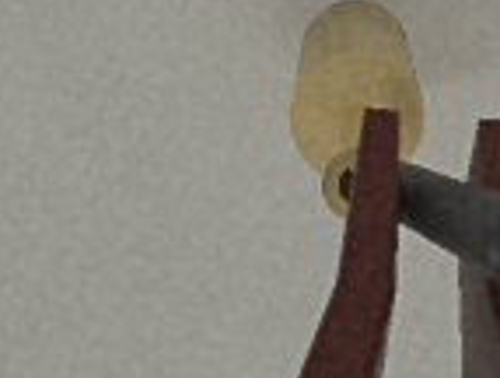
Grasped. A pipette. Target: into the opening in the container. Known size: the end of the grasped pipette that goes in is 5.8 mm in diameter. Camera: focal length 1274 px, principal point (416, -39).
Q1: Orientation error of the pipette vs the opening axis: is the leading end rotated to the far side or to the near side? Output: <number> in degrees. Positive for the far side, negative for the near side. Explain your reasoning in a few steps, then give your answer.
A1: Leading end at (352, 168)
50 mm back along its center line: (420, 199)
If it were straight, that would be at (355, 280)
The difference has a component of 73.2 px to the near side
At about 7.68 px/mm, that's 73.2 / 7.68 = 9.5 mm
Its tail end leans asin(9.5 / 50) = 11° that way, so its leading end points to the far side
Answer: 11
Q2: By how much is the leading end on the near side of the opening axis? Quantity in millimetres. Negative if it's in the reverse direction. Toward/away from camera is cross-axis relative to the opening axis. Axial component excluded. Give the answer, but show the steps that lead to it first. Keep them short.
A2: Leading end at (352, 168), opening at (359, 185)
Gap along the axis ≈ 8.0 mm
Pushed straight in, it lands at (352, 154)
Its miss has a component of 30.6 px to the near side
Scale that way ≈ 5.69 px/mm
Offset = 30.6 / 5.69 = 5.4 mm
Answer: 5.4
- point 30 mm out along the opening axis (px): (362, 244)
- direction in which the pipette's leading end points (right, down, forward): [-0.22, 0.08, 0.97]
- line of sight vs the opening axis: 17°
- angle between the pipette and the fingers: 41°
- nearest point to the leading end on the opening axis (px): (360, 199)
